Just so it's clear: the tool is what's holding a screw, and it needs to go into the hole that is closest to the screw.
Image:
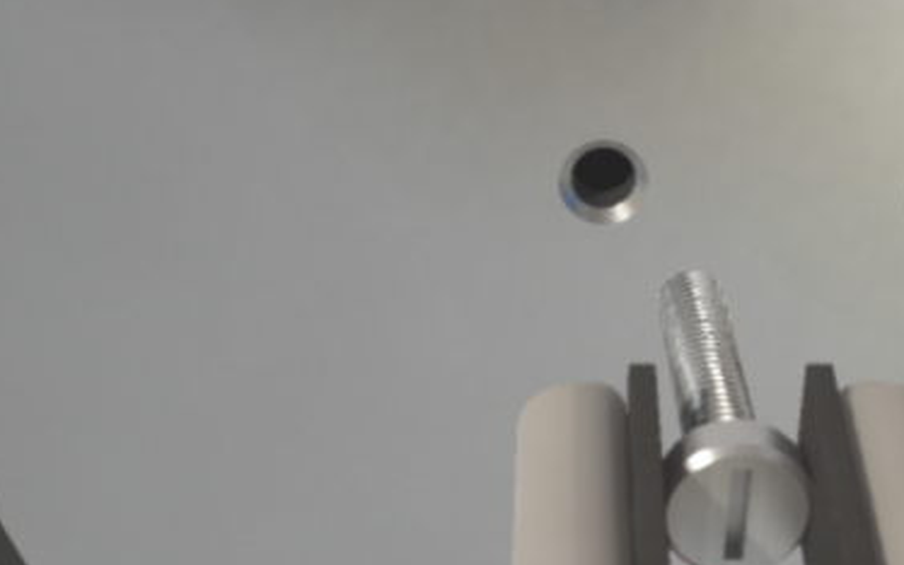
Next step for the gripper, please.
Tilt the screw's tail end 2.1 degrees to the left, pivoting on its tip. Shift the screw 5.0 mm to the left and 3.6 mm away from the viewer. Then push it straight in.
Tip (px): (689, 298)
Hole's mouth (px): (603, 182)
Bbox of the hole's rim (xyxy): [570, 151, 636, 213]
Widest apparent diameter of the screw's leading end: 65 px
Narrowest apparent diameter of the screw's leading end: 57 px
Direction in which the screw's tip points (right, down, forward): [-0.03, -0.54, 0.84]
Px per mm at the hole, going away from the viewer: 12.5
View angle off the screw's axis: 26.6 degrees
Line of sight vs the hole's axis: 23.4 degrees

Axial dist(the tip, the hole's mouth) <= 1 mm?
No
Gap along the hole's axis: 26.7 mm
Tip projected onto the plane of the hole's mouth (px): (667, 130)
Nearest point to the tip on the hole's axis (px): (611, 358)
